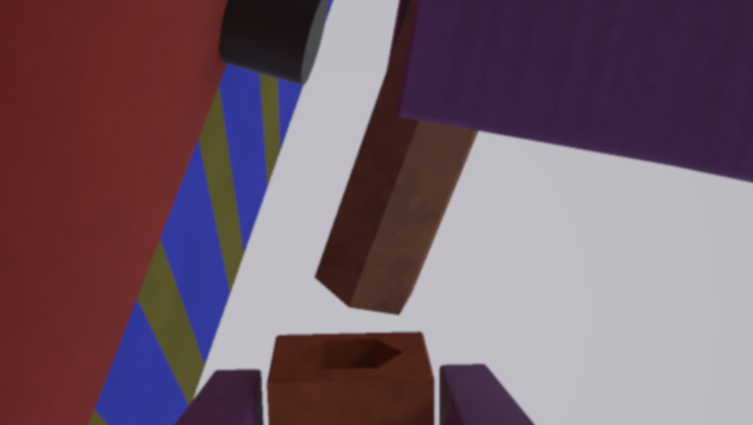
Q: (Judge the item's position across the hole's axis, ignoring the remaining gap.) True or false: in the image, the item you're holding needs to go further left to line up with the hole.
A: True

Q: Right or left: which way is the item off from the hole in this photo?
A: It's off to the right.

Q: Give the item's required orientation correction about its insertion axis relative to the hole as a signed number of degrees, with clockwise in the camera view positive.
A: 14°

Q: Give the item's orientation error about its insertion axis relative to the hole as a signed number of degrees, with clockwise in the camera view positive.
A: -14°

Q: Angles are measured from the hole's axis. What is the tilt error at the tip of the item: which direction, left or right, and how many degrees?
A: Left, 19°

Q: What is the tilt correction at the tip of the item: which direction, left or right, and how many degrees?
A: Right, 19°

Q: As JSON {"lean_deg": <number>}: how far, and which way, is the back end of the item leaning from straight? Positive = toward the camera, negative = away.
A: {"lean_deg": 15}
